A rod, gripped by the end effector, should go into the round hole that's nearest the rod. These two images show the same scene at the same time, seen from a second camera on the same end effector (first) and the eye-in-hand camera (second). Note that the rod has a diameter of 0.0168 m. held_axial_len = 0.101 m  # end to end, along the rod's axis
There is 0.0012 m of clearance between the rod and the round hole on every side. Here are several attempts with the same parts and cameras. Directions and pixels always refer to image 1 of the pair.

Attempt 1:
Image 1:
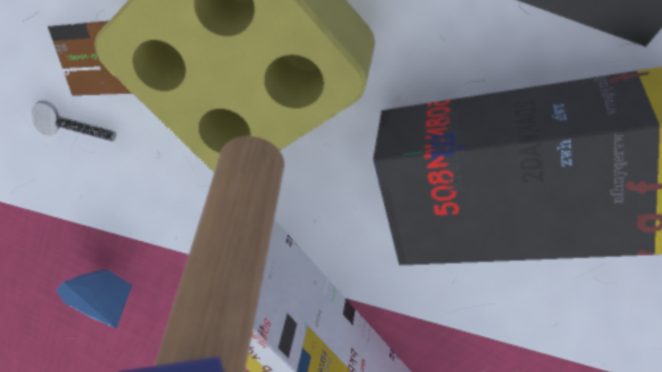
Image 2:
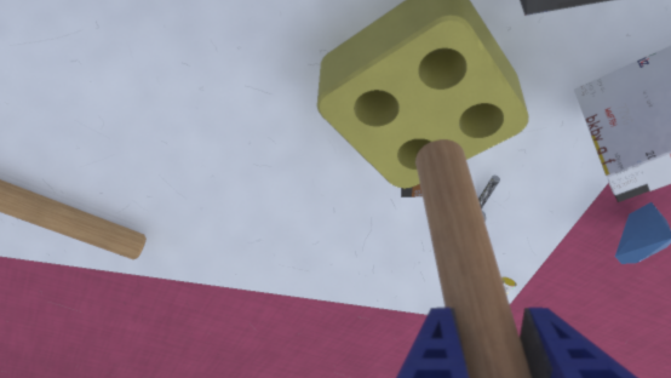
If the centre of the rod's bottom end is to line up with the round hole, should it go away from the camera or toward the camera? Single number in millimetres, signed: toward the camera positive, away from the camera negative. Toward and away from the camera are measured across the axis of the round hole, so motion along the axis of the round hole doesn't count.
-4.4
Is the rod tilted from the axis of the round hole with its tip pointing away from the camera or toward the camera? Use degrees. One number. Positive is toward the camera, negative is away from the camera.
2
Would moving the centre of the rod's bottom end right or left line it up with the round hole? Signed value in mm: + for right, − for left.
2.7
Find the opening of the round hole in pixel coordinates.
x=293, y=82
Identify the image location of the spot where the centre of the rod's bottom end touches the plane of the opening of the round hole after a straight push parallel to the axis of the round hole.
x=290, y=67

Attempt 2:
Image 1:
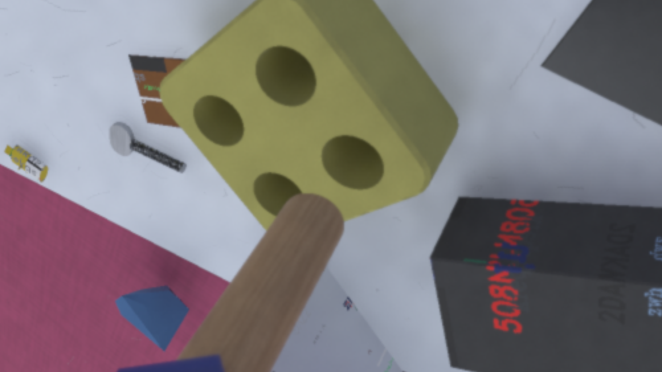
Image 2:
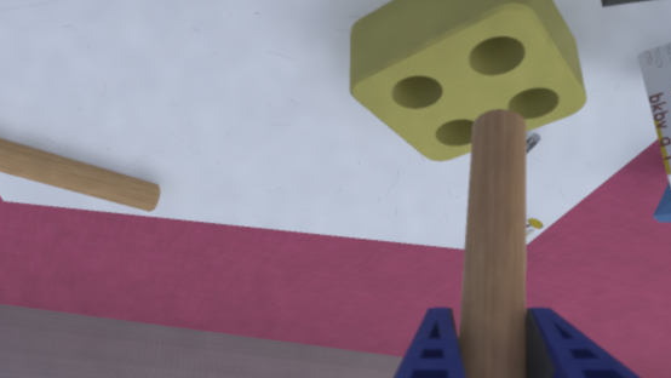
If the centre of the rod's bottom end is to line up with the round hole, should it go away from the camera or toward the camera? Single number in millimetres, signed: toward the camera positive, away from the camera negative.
-2.5
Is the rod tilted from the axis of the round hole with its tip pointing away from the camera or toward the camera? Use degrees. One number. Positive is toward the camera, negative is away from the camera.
-10
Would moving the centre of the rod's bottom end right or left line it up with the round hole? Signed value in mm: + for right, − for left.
-0.2
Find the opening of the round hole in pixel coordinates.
x=351, y=163
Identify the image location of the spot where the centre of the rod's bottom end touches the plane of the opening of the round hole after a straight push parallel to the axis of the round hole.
x=356, y=158

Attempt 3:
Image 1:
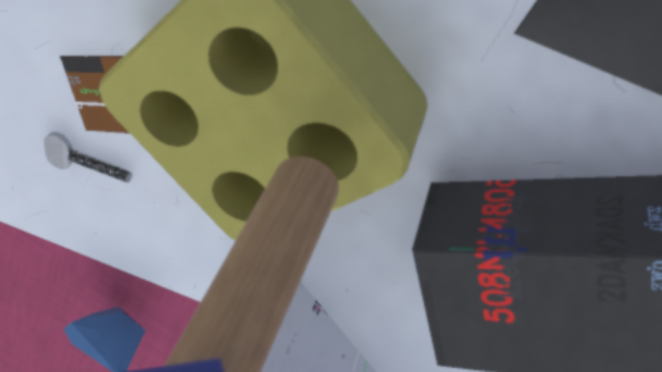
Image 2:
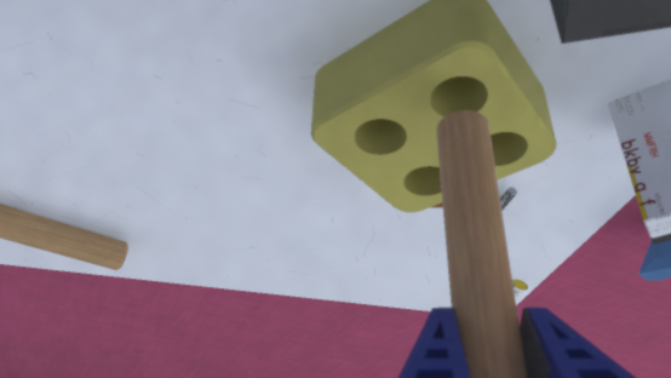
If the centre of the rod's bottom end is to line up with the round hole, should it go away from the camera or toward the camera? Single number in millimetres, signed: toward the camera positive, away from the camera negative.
0.0
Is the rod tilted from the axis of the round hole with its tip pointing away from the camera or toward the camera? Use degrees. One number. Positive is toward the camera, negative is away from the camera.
0
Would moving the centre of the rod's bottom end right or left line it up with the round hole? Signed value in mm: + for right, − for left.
0.0
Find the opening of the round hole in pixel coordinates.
x=321, y=153
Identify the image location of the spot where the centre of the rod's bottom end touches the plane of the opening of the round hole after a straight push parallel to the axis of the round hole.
x=321, y=153
